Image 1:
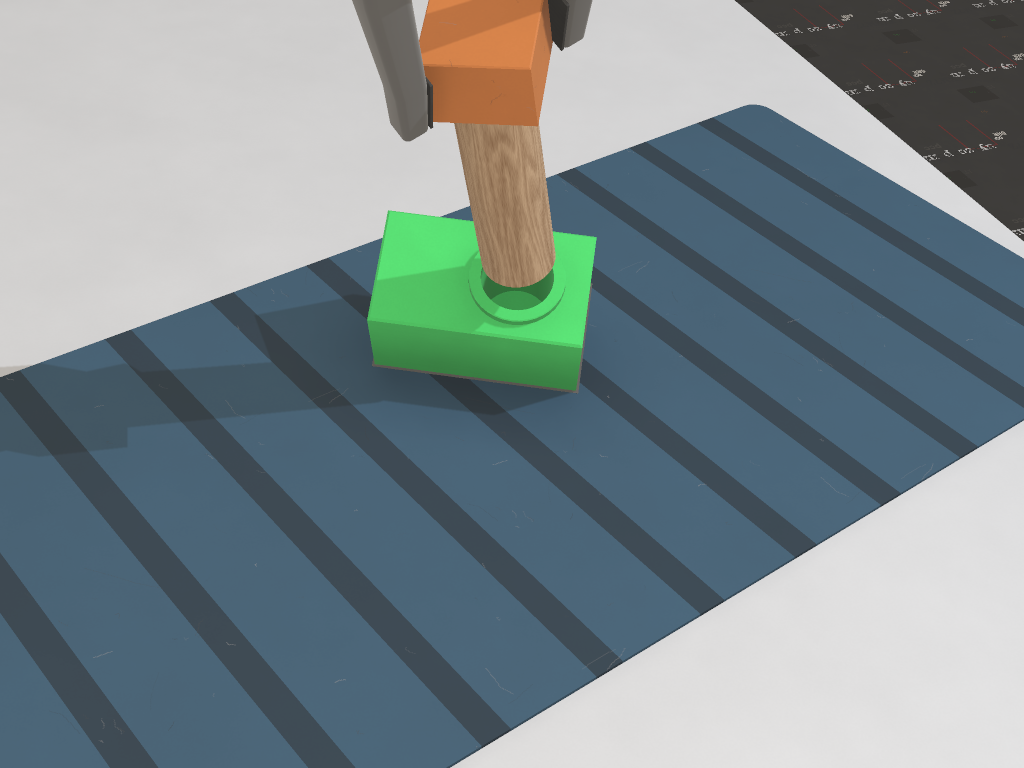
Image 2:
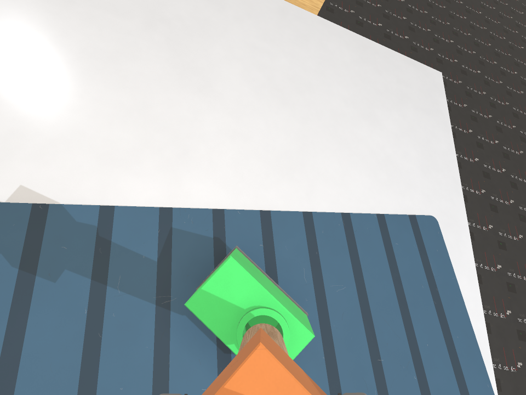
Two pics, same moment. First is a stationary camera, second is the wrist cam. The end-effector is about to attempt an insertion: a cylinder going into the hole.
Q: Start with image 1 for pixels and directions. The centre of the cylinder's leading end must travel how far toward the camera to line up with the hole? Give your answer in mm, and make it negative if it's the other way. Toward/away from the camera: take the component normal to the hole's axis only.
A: 0

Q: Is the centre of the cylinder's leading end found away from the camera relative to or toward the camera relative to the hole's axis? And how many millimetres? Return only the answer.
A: 0 mm

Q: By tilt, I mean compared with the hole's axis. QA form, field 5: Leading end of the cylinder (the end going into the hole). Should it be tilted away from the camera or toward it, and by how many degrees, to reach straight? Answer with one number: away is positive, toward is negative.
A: 10°

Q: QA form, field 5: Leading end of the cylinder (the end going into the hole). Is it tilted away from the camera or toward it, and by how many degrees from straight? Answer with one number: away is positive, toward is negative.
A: -10°

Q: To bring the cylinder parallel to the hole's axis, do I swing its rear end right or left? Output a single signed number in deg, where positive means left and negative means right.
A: -7

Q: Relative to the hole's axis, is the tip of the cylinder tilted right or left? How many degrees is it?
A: Right, 7°
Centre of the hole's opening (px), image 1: [517, 276]
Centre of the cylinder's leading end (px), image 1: [518, 257]
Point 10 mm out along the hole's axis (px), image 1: [517, 265]
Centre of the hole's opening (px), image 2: [262, 335]
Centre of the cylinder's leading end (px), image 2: [262, 346]
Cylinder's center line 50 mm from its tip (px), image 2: [262, 368]
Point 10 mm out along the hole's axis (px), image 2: [262, 341]
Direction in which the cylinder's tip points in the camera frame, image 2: [0.00, 0.25, 0.97]
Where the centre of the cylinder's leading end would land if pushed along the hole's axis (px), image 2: [263, 335]
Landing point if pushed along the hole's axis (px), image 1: [517, 277]
